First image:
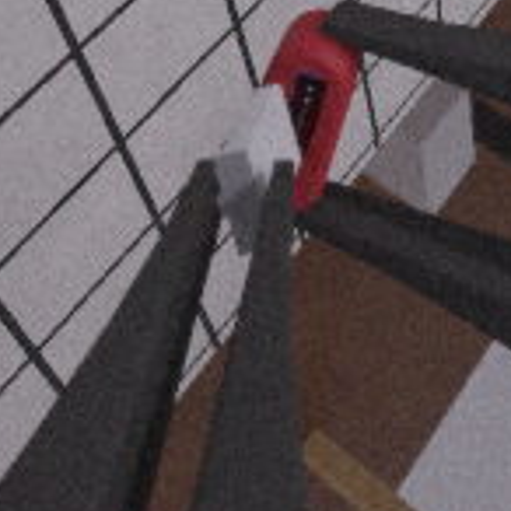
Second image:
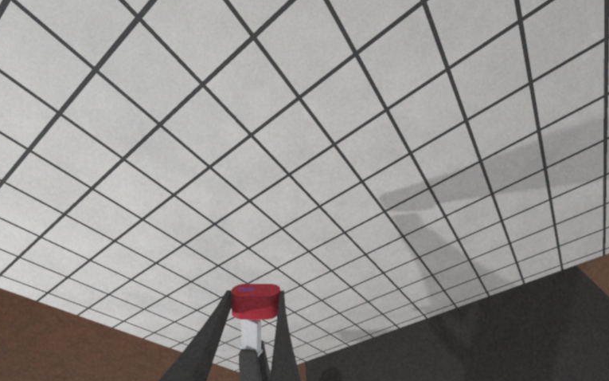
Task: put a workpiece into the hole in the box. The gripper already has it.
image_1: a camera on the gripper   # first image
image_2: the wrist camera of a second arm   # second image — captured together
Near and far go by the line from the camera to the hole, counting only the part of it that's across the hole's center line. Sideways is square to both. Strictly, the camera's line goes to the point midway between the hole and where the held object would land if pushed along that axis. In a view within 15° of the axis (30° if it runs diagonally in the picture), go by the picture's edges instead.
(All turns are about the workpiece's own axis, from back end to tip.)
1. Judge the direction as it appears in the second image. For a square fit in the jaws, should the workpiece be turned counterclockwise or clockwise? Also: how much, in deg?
15.3° counterclockwise
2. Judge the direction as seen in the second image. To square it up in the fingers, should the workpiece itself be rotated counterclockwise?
Yes
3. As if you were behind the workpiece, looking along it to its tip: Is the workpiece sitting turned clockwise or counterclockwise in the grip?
Counterclockwise
